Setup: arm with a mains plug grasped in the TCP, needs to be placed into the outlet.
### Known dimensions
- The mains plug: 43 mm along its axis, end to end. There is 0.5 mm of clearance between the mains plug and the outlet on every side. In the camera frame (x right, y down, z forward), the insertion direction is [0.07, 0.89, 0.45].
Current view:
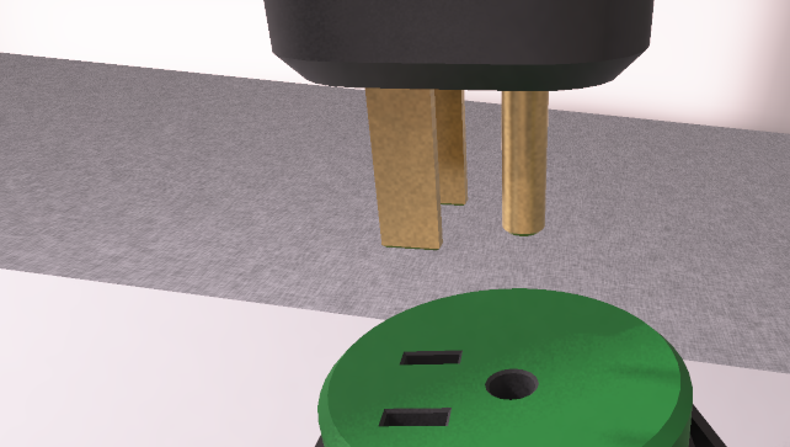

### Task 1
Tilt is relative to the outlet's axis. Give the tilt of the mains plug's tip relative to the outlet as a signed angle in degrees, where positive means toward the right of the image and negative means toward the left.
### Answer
-3°
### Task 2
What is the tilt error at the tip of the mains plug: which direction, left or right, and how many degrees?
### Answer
Left, 3°
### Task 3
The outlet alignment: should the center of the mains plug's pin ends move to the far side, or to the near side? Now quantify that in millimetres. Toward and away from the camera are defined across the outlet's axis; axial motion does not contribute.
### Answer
Near side, 2.2 mm
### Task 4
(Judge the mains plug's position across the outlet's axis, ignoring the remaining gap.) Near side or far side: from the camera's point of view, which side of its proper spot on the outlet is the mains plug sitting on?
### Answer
Far side
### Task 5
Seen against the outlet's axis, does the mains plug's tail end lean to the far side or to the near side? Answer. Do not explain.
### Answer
Near side
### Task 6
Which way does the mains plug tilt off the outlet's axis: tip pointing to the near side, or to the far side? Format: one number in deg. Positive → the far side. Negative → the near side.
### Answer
3
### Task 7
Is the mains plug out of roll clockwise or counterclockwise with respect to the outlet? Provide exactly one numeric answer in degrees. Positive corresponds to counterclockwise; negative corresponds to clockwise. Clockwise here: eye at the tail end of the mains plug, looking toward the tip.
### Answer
-7
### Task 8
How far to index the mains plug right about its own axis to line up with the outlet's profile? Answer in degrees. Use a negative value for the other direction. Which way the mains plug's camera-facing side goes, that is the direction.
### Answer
7
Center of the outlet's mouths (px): (464, 384)
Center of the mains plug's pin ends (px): (471, 226)
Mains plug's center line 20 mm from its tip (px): (466, 38)
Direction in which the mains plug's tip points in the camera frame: [0.02, 0.87, 0.49]
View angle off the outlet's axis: 55°
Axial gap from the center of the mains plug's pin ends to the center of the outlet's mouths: 19.9 mm
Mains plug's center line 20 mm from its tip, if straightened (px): (455, 37)
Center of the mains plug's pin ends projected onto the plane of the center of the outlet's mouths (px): (484, 372)
